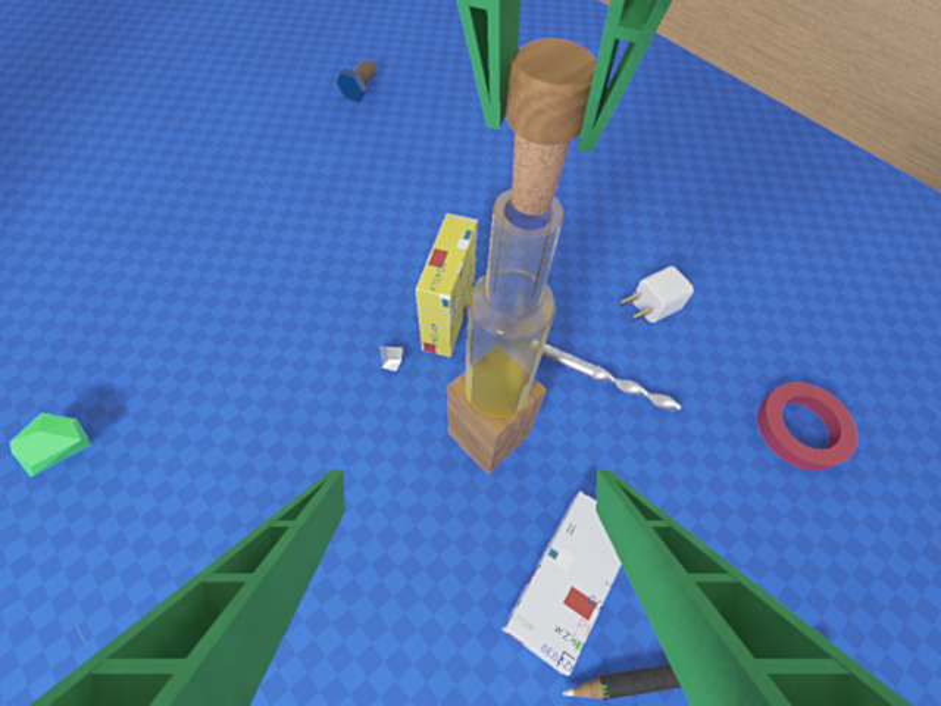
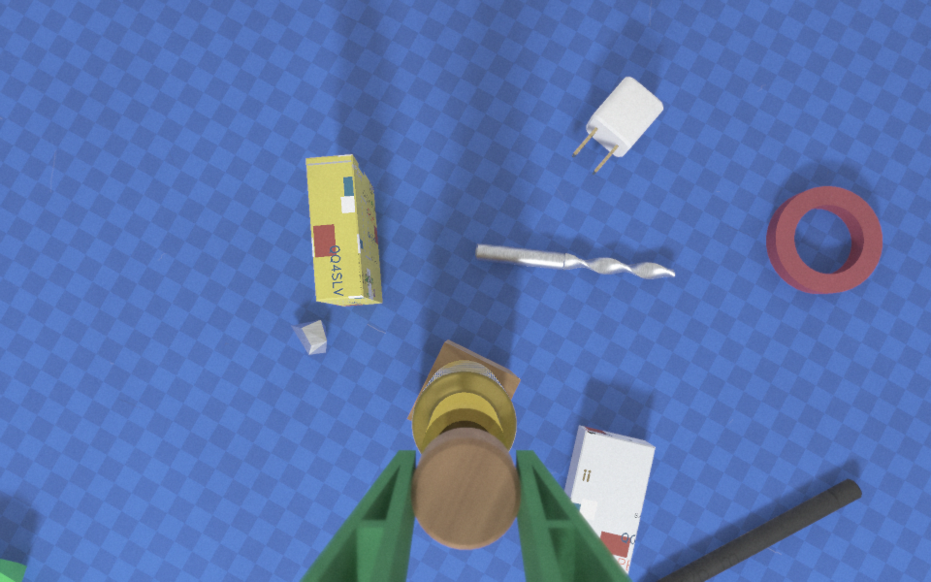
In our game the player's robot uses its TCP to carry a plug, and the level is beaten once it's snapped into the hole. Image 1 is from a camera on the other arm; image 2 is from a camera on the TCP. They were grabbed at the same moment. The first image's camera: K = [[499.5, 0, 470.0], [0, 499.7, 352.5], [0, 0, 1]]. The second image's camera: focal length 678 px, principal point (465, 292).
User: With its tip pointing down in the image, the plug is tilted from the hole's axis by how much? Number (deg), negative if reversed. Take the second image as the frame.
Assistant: 0
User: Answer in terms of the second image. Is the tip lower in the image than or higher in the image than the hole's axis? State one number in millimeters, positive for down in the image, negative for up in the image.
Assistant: -0.3
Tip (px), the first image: (531, 200)
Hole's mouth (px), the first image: (528, 211)
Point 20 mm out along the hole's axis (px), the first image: (539, 149)
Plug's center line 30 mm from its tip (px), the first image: (550, 94)
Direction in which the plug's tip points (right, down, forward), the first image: [-0.03, 0.49, 0.87]
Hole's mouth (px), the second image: (464, 451)
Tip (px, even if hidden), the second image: (465, 453)
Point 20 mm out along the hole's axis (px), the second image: (464, 470)
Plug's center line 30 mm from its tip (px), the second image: (465, 484)
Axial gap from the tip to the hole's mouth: 3.8 mm
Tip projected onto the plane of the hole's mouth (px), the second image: (465, 450)
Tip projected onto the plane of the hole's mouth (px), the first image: (529, 211)
